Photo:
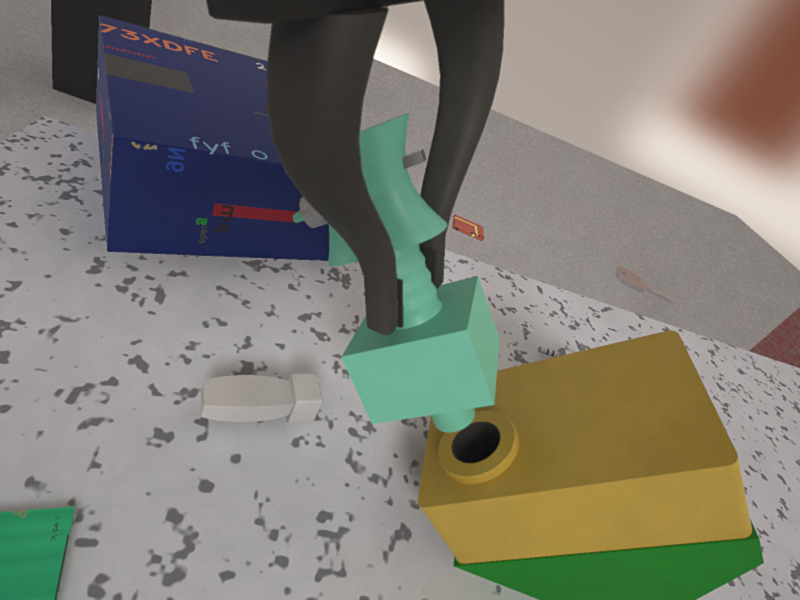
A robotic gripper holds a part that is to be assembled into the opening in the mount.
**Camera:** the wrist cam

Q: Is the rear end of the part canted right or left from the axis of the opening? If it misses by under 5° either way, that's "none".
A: Right
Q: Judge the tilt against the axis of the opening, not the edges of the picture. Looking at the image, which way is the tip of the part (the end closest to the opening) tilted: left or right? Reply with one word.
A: left
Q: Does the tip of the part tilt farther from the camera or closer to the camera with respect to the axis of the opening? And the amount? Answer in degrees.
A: Closer, 6°
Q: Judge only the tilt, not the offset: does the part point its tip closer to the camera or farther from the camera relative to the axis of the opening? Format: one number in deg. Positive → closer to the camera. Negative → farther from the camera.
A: 6
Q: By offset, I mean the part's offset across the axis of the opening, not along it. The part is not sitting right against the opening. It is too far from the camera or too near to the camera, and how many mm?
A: Too far from the camera, by 4 mm.
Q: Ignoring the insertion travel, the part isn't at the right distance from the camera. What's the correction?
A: Bring it closer to the camera.
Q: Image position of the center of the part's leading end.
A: (455, 418)
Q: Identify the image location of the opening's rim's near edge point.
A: (484, 457)
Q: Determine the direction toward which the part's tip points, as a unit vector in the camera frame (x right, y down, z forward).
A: [0.34, 0.87, 0.35]
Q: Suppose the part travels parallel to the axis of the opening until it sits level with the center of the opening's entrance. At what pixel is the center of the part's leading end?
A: (465, 437)
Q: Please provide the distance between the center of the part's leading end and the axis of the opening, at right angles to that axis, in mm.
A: 4 mm
